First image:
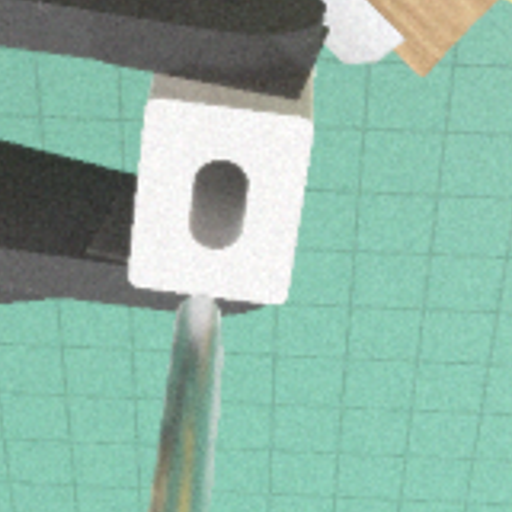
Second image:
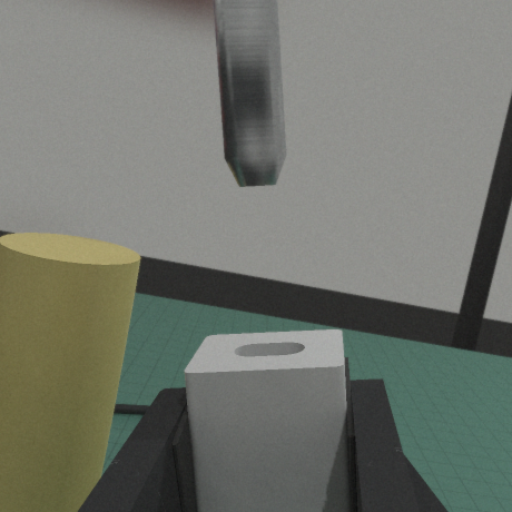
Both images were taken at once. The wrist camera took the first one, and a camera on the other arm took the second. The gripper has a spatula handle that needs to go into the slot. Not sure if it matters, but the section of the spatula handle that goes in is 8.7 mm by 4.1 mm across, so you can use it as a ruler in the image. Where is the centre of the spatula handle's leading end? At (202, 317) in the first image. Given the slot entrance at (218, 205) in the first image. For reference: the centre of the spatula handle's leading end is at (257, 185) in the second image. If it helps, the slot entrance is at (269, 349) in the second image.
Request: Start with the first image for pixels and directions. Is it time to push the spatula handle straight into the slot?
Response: Not yet. Twist the spatula handle 10° clockwise, as seen from its tail end. Then guide it straight in.
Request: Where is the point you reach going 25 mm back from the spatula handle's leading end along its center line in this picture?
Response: (184, 468)
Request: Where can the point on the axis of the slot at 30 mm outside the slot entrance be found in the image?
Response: (201, 351)
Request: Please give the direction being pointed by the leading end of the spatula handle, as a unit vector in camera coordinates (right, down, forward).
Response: [0.05, -0.56, 0.83]
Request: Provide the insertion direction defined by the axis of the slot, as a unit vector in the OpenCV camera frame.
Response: [0.05, -0.56, 0.83]
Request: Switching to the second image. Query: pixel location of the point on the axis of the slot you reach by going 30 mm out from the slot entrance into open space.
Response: (256, 142)
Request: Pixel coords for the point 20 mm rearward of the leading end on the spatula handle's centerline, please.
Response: (247, 37)
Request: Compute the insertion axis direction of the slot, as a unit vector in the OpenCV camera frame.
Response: [0.05, 0.99, 0.15]
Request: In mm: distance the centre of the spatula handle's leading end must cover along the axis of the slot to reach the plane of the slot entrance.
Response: 24.1 mm
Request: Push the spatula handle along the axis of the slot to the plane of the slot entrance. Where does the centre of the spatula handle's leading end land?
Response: (268, 349)
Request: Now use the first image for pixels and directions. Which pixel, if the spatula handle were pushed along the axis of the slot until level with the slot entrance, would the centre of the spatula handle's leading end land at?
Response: (216, 203)
